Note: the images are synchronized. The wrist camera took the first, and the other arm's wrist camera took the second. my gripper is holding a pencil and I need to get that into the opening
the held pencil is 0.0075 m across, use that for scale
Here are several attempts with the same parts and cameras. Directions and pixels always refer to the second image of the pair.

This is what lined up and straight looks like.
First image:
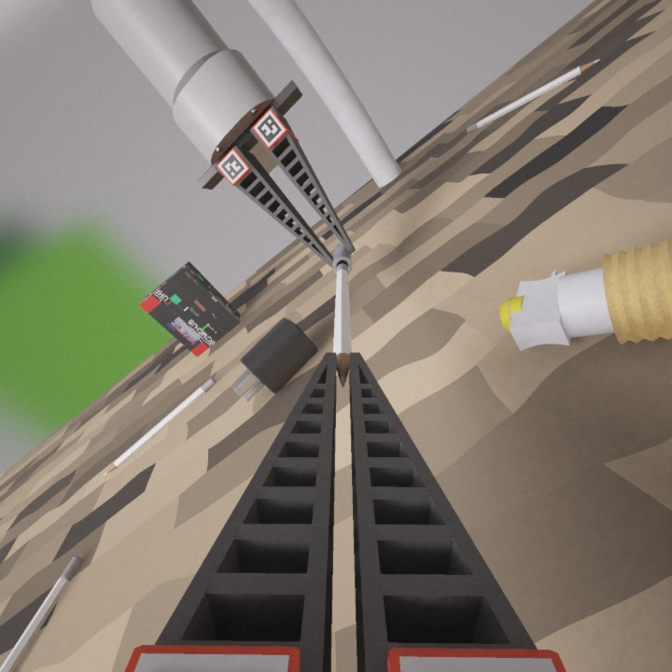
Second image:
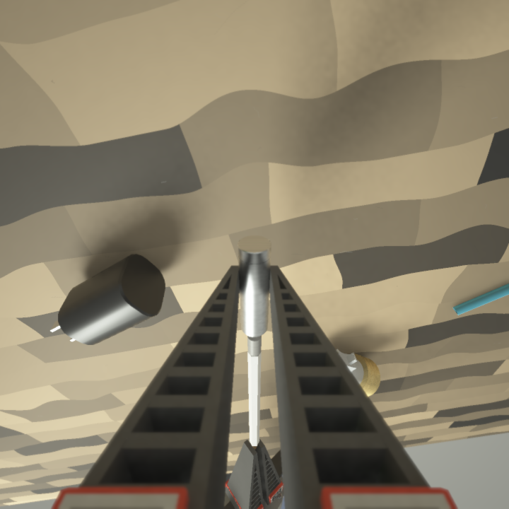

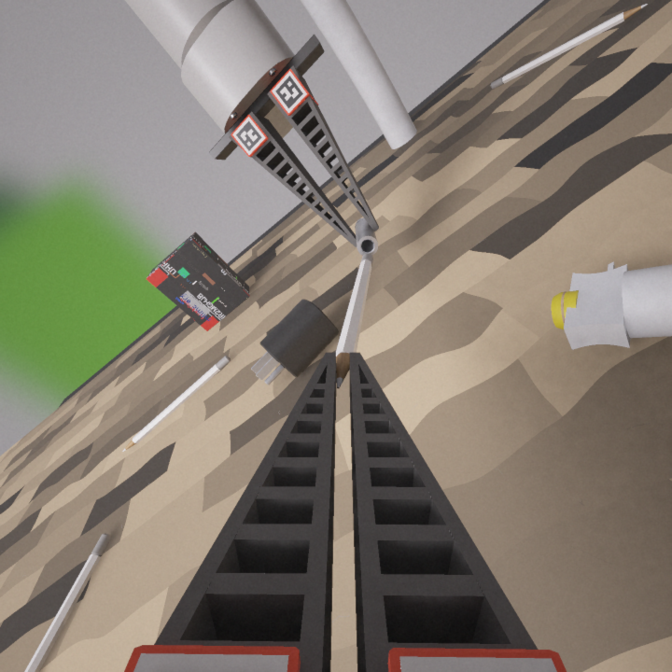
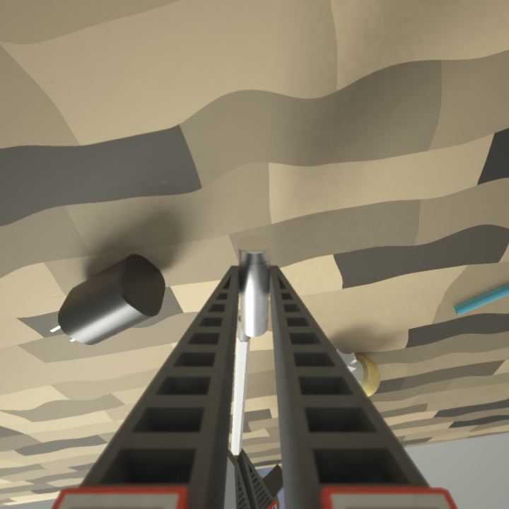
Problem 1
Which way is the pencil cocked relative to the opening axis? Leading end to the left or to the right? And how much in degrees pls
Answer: 4° right

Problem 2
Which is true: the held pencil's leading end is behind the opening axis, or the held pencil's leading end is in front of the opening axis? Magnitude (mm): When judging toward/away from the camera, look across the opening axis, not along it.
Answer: 6.4 mm behind

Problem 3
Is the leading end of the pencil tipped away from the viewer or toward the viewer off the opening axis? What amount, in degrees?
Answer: 7° away

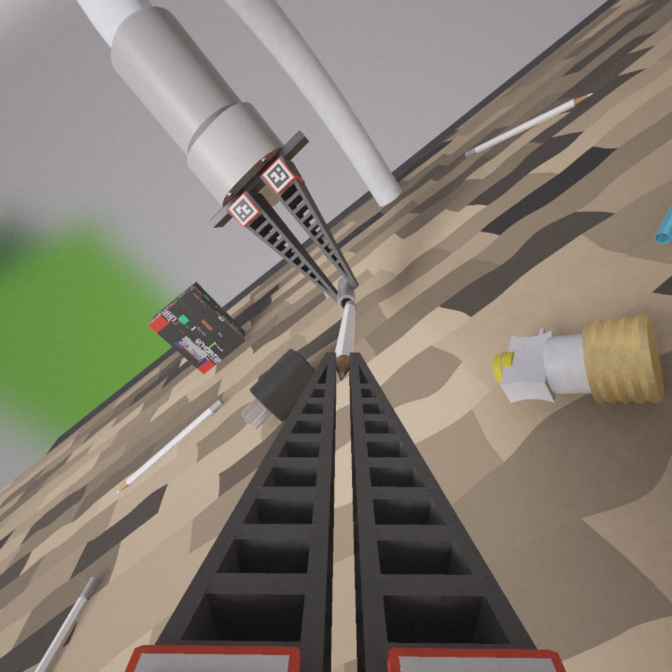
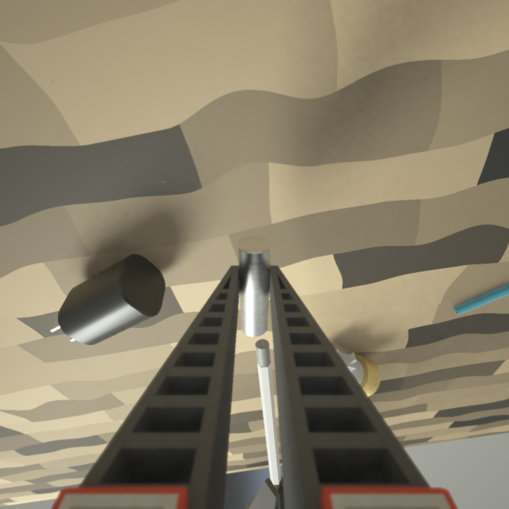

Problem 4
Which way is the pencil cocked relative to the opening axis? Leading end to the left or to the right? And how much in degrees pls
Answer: 5° left

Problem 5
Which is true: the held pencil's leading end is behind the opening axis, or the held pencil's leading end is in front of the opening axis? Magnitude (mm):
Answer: 0.6 mm in front

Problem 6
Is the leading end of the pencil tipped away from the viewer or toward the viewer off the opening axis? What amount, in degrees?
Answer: 10° away

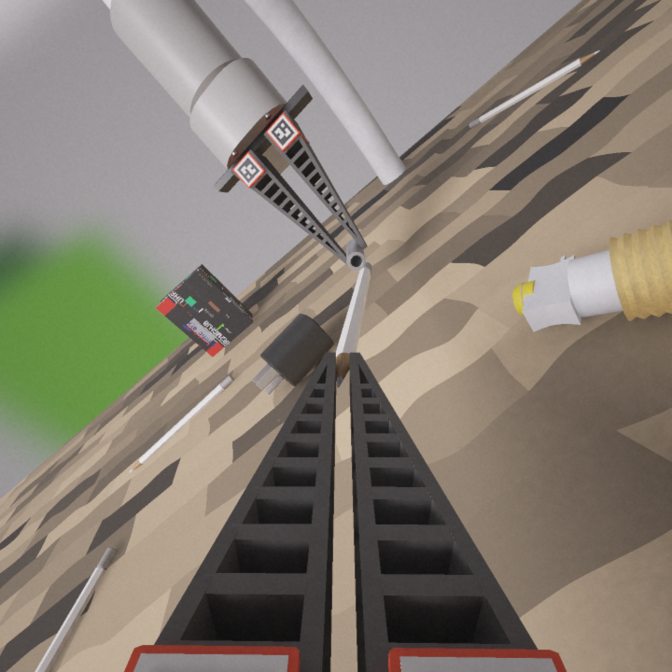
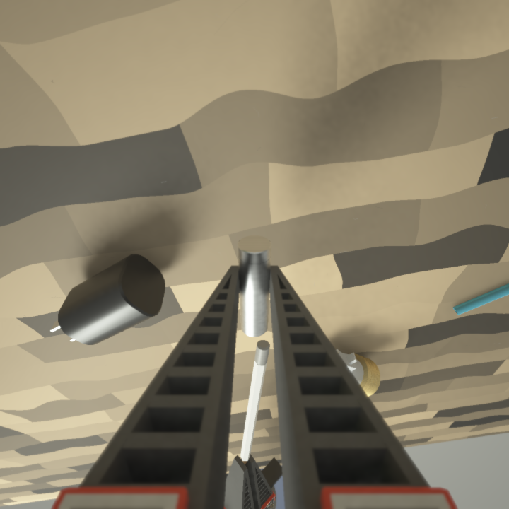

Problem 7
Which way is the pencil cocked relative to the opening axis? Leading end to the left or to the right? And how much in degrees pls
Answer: 6° right

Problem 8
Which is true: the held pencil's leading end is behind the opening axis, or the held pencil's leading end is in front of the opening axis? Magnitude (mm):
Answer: 3.8 mm behind

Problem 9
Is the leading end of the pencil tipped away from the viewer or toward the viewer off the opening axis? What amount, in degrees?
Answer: 4° away
